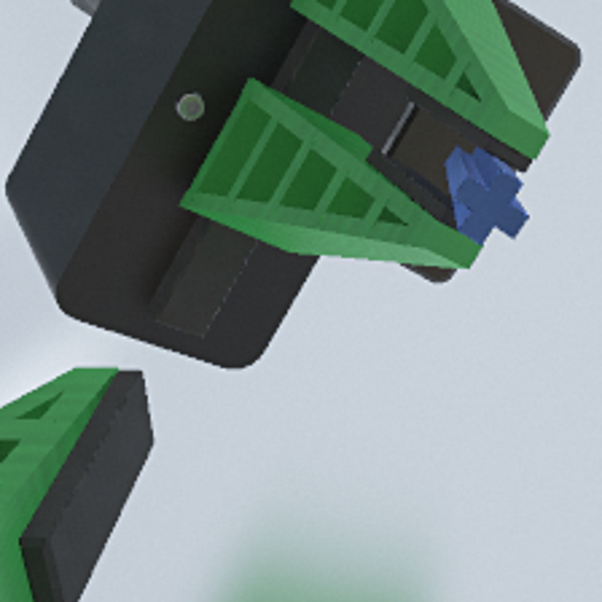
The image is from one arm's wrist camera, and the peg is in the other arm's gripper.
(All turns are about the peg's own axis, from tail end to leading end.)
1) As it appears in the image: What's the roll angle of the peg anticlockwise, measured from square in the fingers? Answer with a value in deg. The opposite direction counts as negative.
-3.1
